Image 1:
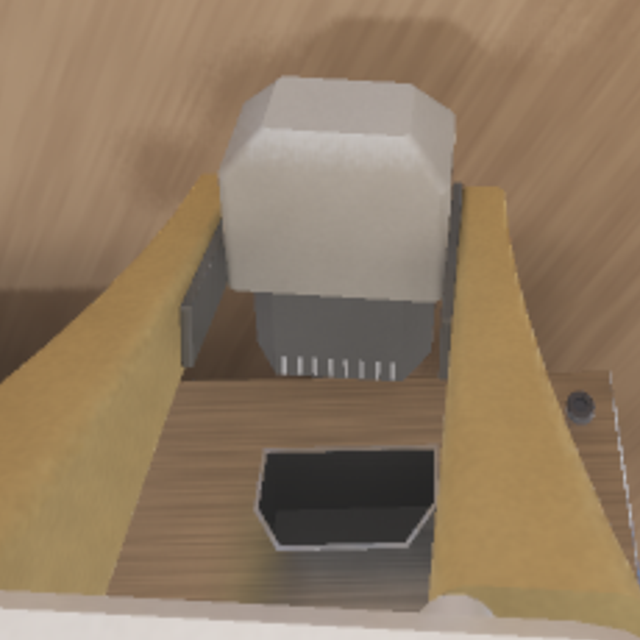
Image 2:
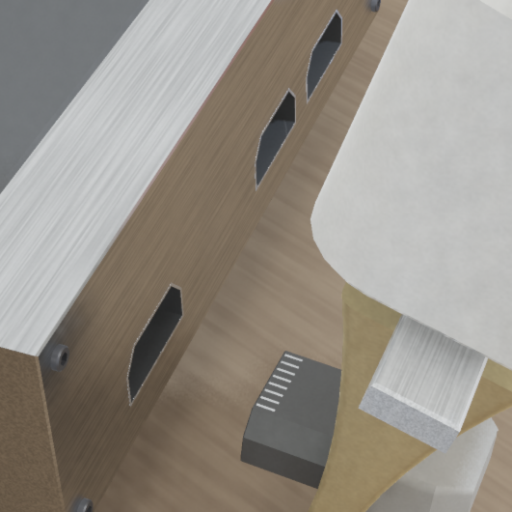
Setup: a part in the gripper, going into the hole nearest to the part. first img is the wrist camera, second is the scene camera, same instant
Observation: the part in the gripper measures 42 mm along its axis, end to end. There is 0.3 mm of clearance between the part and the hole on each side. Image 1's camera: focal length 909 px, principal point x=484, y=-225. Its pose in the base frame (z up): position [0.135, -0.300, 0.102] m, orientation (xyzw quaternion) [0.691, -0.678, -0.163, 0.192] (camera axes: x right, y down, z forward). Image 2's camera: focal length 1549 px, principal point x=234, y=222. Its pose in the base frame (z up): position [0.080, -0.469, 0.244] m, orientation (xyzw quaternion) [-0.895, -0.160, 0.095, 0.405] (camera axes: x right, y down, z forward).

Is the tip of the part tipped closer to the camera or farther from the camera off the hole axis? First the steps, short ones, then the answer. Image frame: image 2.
Tip at x=266, y=398
30 mm back along its center line: x=419, y=452
If it were straight, that would be at x=421, y=439
The difference has a component of 1.5 px farther from the camera
At about 0.87 px/mm, that's 1.5 / 0.87 = 1.7 mm
Its rear end leans asin(1.7 / 30) = 3° that way, so its tip points closer to the camera
=> closer
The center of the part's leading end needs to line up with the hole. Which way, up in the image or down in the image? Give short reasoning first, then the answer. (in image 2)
Tip at x=266, y=398, hole at x=155, y=337
Gap along the axis ≈ 21.8 mm
Pushed straight in, it lands at x=158, y=370
Its miss has a component of 31.5 px down in the image
Scale that way ≈ 5.34 px/mm
Offset = 31.5 / 5.34 = 5.9 mm
=> up
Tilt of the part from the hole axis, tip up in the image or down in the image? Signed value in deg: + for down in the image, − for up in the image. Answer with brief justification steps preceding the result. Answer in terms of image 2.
Tip at x=266, y=398
30 mm back along its center line: x=419, y=452
If it were straight, that would be at x=421, y=439
The difference has a component of 13.6 px down in the image
At about 5.57 px/mm, that's 13.6 / 5.57 = 2.4 mm
Its rear end leans asin(2.4 / 30) = 5° that way, so its tip points up in the image
=> -5
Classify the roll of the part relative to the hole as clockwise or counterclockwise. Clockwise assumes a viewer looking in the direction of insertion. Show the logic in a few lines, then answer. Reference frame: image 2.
Across its tip, its midline runs from x=241, y=441 to x=288, y=358
Matched to the hole, that would run from x=241, y=443 to x=289, y=355
So it's rolled about 4° clockwise
=> clockwise
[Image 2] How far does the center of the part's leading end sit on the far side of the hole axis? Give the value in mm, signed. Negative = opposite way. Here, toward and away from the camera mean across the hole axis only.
+6.9
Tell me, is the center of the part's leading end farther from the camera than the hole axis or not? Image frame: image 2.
yes
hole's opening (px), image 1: x=346, y=495
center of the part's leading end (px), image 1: x=345, y=340
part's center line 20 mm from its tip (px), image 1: x=343, y=236
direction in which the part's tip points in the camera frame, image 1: [-0.05, 0.92, 0.40]
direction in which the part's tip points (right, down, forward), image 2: [-0.92, -0.30, 0.25]
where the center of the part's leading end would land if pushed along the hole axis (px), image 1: x=352, y=424
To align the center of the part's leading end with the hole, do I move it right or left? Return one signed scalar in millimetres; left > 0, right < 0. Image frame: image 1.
+1.6
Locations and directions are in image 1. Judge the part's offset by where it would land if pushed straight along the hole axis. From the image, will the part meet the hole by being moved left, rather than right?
Yes
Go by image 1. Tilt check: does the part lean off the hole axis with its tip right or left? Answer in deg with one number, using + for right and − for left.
-2
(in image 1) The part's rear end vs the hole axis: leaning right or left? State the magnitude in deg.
2° right
